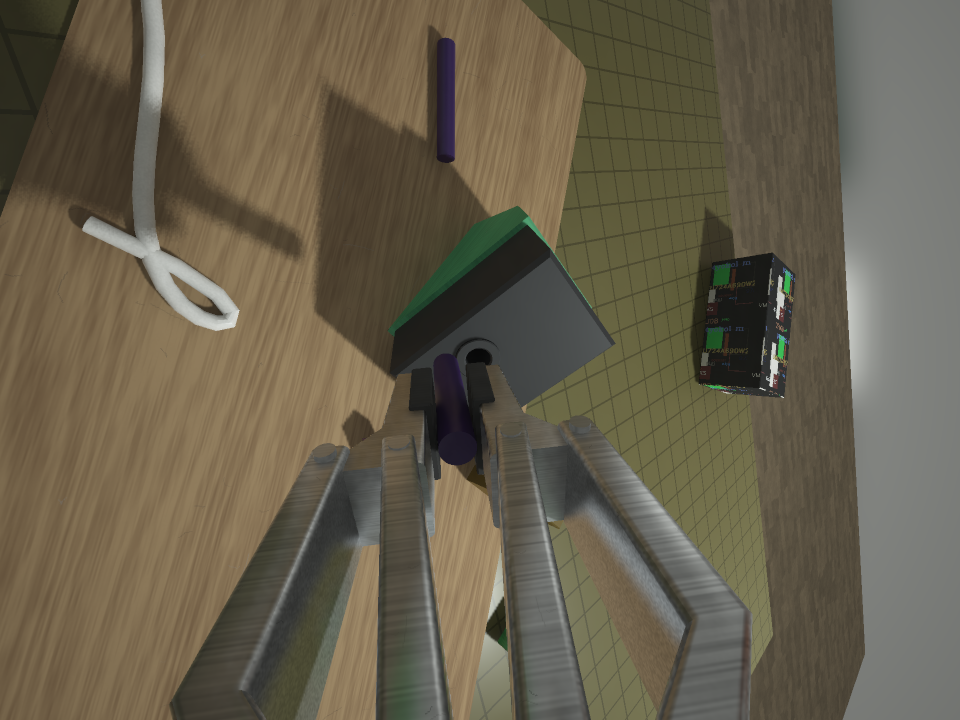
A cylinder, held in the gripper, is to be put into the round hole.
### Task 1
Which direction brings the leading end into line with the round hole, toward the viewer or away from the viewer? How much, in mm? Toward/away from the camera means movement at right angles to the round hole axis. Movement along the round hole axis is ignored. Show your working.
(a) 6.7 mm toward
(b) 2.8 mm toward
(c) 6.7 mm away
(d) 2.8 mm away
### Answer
Leading end at (445, 365), round hole at (478, 360)
Gap along the axis ≈ 10.8 mm
Pushed straight in, it lands at (444, 351)
Its miss has a component of 13.8 px toward the viewer
Scale that way ≈ 2.05 px/mm
Offset = 13.8 / 2.05 = 6.7 mm
=> c
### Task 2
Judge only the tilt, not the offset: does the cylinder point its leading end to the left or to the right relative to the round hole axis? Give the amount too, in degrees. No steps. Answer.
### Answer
2° left
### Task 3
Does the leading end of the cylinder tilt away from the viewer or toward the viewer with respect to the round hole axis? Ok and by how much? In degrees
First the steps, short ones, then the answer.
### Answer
Leading end at (445, 365)
50 mm back along its center line: (454, 427)
If it were straight, that would be at (454, 456)
The difference has a component of 25.7 px toward the viewer
At about 2.67 px/mm, that's 25.7 / 2.67 = 9.6 mm
Its rear end leans asin(9.6 / 50) = 11° that way, so its leading end points away from the viewer
=> 11° away
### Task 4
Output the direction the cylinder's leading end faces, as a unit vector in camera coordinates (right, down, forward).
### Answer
[-0.13, -0.33, 0.93]
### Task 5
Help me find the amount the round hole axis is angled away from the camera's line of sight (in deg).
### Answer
32
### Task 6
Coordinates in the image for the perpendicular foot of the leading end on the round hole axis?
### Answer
(481, 373)
